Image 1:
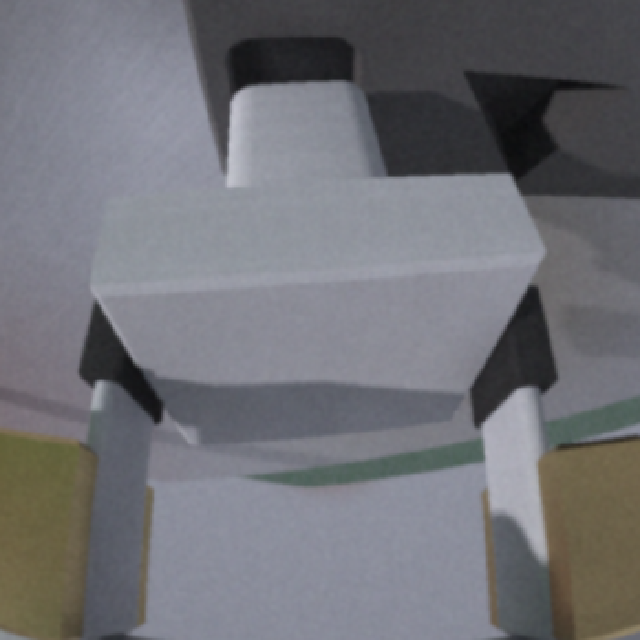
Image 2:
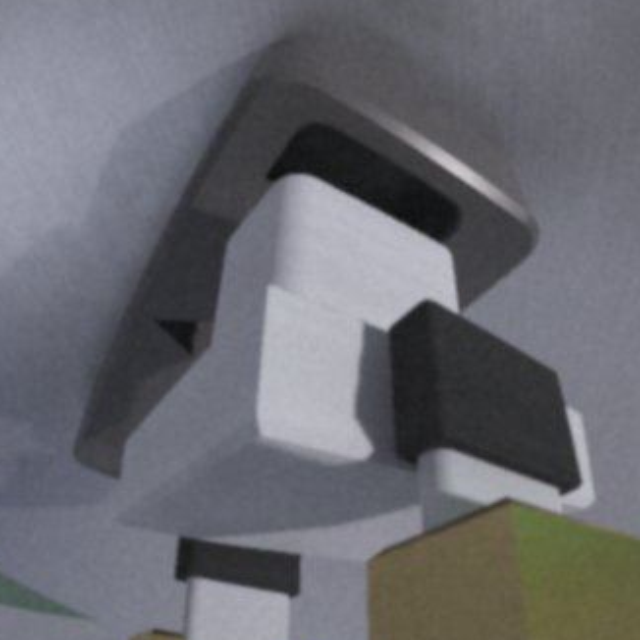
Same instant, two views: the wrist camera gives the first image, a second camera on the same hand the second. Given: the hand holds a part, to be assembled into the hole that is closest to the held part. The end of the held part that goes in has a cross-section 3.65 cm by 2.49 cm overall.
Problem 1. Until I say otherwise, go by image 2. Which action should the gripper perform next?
Tilt the part's tail end 2° to the left and 9° toward the viewer, pivoting on its leading end. Turn it 2° anticlockwise, as seen from its tail end. Move the part 2 mm to the right. Then guide it straight in.
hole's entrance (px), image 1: (296, 111)
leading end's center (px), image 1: (299, 159)
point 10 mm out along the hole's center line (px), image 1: (294, 144)
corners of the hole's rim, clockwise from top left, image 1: (226, 43), (357, 40), (353, 167), (249, 169)
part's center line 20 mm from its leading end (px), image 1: (307, 233)
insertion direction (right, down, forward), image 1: [-0.02, -0.84, 0.54]
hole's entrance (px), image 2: (354, 211)
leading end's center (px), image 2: (340, 252)
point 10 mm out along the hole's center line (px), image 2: (352, 243)
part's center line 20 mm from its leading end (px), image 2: (339, 348)
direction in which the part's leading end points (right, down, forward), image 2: [-0.01, -0.89, 0.45]
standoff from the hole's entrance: 13 mm
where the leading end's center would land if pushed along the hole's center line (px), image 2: (343, 210)
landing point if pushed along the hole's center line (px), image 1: (302, 117)

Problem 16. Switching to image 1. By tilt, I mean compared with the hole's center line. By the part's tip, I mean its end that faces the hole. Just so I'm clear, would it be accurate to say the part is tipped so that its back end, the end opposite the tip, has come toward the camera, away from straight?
Yes

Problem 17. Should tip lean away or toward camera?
toward
